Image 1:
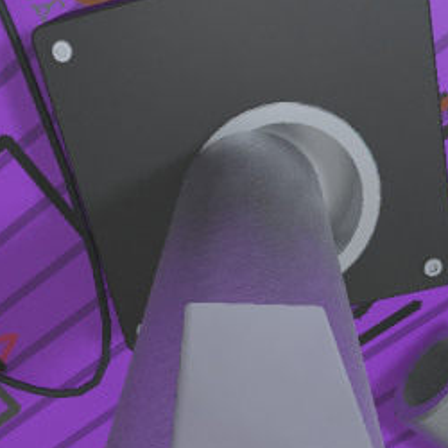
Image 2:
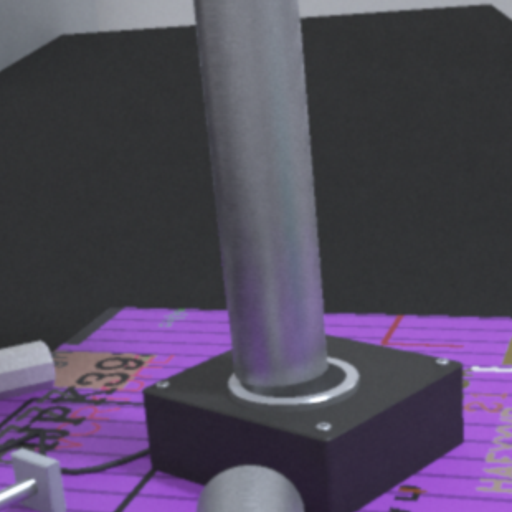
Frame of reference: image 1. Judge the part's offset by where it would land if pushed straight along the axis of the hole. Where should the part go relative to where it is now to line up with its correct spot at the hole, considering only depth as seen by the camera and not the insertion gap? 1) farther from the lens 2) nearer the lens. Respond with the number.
1

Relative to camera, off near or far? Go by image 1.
Near

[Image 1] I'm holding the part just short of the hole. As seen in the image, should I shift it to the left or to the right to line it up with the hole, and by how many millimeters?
To the right, 6.6 mm

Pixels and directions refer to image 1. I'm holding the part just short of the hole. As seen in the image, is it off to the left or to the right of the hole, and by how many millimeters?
To the left, 6.6 mm

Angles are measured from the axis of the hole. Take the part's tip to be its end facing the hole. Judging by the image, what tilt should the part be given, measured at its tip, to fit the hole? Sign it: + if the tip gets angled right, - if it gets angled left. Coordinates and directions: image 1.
-2°
